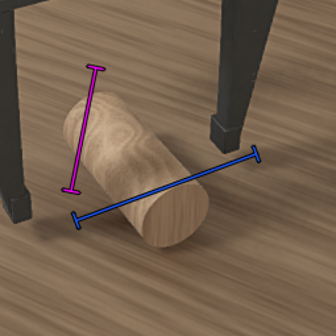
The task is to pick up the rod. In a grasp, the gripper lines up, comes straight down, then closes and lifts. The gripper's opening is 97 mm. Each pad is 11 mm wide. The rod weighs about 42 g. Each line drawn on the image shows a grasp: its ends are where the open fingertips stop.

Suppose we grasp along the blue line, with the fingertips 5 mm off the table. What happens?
It's held firmly, and lifts cleanly.
